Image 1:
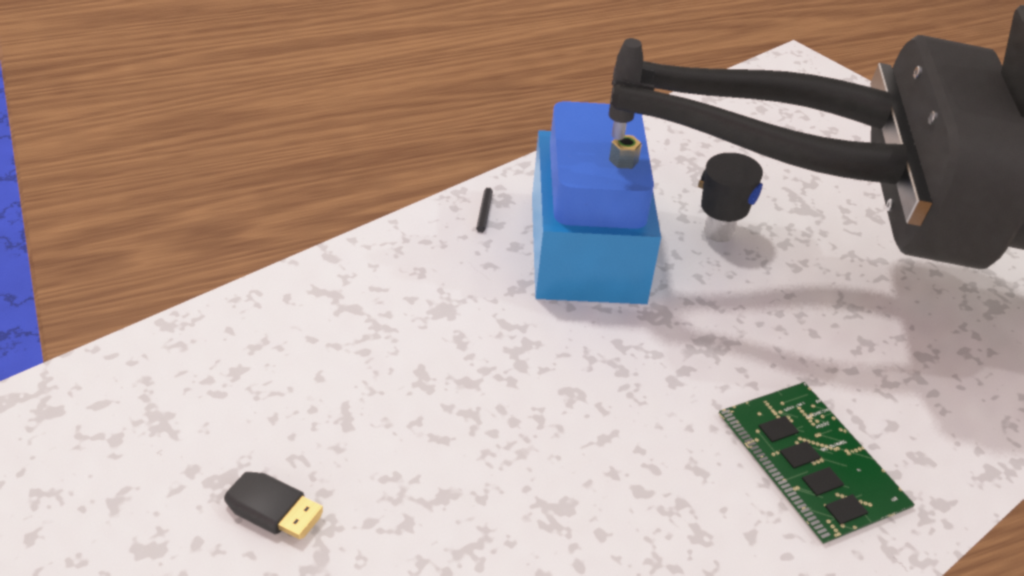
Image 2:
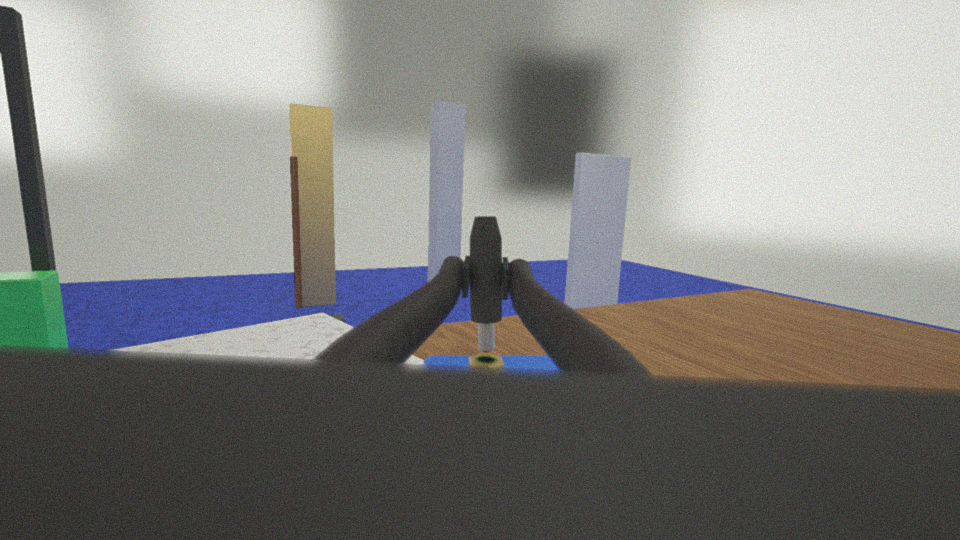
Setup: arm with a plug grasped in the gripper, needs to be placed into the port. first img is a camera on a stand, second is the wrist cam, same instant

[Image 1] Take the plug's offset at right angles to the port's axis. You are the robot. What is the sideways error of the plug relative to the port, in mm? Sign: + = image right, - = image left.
-4.0 mm

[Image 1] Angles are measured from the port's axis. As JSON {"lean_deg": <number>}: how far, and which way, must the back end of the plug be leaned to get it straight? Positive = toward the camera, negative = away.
{"lean_deg": -3}

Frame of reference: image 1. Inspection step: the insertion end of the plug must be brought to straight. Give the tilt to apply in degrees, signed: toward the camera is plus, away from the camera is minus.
3°
